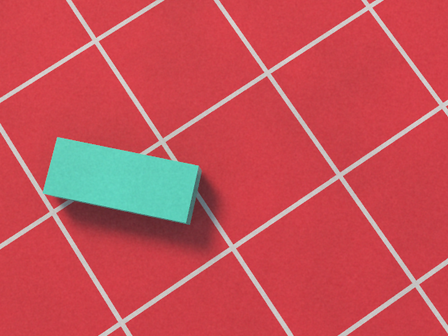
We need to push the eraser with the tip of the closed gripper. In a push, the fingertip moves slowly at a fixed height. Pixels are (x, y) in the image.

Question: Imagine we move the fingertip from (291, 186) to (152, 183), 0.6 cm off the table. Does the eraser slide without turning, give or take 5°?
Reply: Yes.

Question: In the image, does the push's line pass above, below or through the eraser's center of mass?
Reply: Through it

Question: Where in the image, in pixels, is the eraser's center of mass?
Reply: (124, 181)

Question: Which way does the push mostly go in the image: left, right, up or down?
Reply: left
